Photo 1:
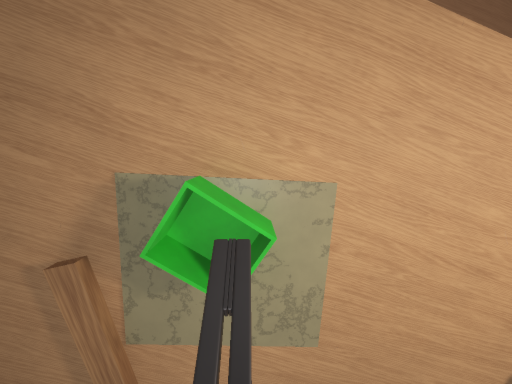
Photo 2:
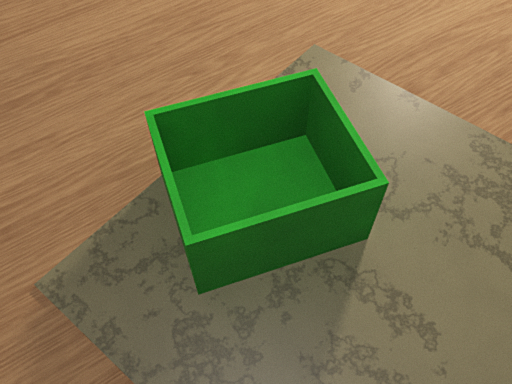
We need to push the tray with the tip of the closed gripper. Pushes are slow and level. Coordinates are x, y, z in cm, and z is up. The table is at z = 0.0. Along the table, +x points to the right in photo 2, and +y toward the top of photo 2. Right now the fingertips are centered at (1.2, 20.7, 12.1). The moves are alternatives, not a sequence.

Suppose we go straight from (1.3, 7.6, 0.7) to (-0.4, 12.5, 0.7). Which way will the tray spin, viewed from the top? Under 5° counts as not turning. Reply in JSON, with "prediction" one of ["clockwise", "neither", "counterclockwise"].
{"prediction": "clockwise"}

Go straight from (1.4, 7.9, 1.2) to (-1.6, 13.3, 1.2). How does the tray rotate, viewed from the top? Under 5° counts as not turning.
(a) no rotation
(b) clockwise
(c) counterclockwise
b

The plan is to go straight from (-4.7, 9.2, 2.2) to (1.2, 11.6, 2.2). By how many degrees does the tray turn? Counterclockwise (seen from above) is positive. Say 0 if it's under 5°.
20

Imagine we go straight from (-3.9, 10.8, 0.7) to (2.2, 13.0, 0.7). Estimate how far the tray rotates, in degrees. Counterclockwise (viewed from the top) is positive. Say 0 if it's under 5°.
34

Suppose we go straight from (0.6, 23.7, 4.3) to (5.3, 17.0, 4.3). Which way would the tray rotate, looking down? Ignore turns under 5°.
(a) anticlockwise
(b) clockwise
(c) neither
b

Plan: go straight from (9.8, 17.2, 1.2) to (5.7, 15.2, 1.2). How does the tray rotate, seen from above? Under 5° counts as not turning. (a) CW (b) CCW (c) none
a

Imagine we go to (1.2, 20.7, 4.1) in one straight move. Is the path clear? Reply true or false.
false

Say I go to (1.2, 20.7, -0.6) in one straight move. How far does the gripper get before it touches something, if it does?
About 6.6 cm

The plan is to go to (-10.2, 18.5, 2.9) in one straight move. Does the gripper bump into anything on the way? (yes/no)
no

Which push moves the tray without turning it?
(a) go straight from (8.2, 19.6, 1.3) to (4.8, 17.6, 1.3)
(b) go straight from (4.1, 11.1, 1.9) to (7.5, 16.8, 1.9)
(a)

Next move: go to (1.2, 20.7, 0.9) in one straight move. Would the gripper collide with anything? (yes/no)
yes
